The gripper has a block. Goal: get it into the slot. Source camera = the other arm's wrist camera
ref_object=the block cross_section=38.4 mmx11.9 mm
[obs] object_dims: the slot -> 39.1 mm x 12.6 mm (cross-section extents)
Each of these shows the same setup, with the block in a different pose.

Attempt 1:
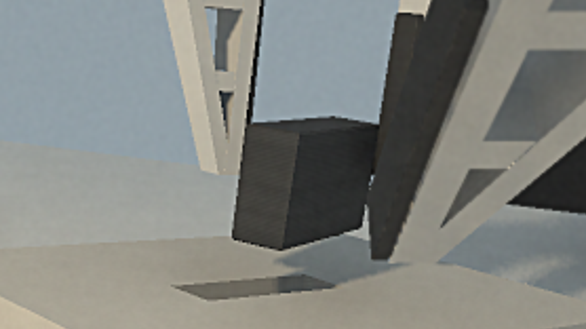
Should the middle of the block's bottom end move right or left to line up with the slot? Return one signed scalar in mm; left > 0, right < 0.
7.0

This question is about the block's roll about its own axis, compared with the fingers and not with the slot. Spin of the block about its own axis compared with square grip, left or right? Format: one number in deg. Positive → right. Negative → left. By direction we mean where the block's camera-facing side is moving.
29

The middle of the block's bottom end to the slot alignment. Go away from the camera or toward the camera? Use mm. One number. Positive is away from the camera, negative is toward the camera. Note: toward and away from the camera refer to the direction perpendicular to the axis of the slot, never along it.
-6.9

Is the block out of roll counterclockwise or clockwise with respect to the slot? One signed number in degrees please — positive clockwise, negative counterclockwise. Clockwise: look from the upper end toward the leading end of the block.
-19

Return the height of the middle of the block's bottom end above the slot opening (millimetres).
10.6 mm

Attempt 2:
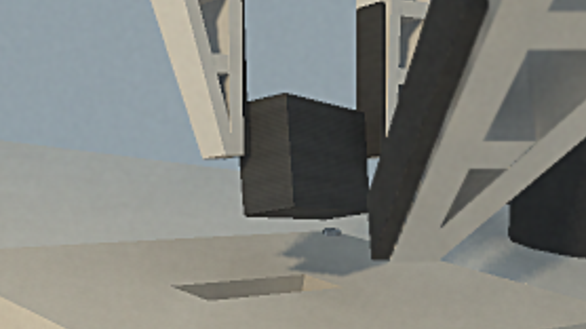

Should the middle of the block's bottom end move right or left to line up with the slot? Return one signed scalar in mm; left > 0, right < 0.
8.8

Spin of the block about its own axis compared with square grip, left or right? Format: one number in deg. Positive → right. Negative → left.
19

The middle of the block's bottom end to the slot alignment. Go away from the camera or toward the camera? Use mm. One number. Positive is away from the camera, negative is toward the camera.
-15.2

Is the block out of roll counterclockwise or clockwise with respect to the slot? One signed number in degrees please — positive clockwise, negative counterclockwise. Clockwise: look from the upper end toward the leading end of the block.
-18

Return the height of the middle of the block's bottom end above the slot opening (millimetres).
13.6 mm

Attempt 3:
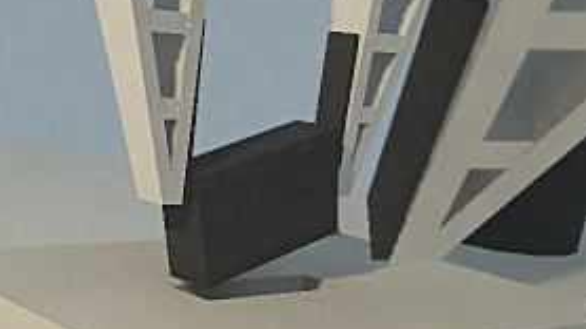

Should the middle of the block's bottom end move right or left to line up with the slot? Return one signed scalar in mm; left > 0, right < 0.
-1.6

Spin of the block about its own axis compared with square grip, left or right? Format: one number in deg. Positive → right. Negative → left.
-1

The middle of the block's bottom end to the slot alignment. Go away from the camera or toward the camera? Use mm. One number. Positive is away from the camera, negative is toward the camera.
-1.5

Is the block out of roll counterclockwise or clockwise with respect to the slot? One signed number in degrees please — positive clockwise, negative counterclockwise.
-2

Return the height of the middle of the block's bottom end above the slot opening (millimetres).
6.4 mm

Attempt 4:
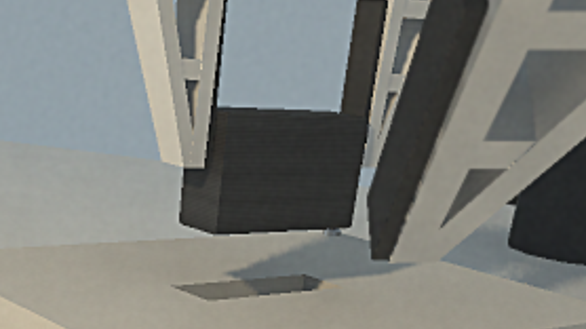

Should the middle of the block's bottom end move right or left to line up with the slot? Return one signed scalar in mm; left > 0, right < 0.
0.0

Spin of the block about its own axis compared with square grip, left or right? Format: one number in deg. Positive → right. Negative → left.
2

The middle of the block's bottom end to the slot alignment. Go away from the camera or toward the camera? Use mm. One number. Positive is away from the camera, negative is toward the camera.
-0.2

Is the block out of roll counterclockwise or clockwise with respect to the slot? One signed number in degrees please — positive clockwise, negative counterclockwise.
0

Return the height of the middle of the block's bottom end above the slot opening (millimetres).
12.6 mm

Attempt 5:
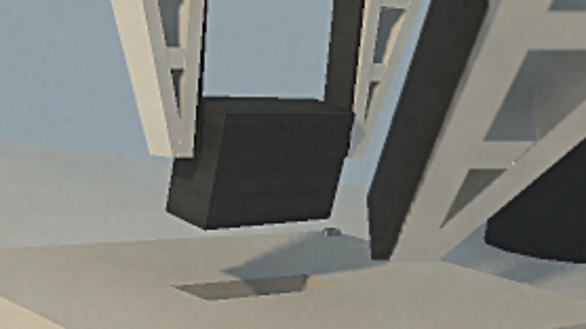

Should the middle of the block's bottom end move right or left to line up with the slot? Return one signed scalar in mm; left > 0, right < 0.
-3.8

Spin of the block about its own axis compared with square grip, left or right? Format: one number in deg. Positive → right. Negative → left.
5

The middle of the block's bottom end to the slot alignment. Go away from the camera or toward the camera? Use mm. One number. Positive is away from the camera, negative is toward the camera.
-1.8

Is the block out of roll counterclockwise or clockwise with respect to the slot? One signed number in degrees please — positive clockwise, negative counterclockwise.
-5

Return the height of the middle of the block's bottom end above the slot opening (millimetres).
14.0 mm

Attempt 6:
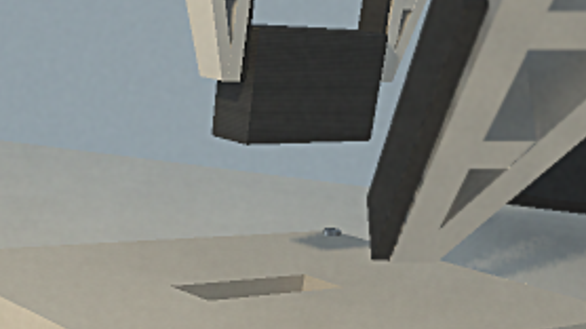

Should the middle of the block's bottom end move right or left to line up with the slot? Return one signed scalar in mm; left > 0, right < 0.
3.1

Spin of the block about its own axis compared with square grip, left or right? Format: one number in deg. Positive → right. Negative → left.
0

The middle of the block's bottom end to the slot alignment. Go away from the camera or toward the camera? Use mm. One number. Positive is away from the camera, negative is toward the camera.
-27.3

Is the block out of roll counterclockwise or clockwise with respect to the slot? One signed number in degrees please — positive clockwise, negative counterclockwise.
0

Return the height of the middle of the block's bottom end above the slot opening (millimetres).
27.8 mm

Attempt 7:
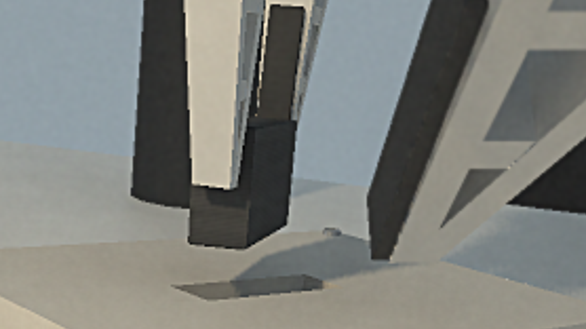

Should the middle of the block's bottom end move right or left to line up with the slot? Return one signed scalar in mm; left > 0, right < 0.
-5.4

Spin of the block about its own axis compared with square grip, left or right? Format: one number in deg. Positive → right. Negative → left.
0

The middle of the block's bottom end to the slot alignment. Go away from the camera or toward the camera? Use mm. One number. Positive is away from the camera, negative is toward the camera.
-1.2

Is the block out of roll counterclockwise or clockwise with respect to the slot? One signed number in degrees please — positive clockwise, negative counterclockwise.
-35

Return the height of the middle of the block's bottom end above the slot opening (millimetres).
10.1 mm

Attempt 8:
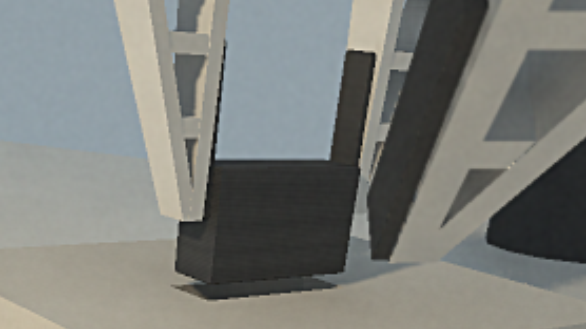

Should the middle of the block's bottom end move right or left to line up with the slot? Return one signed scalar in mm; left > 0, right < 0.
0.0

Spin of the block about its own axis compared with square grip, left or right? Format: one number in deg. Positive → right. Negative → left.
0

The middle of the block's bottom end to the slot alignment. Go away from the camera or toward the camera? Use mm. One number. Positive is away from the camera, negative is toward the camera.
0.0

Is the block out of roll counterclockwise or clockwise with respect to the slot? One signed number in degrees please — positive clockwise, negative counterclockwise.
0

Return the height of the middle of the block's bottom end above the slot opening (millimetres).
3.0 mm
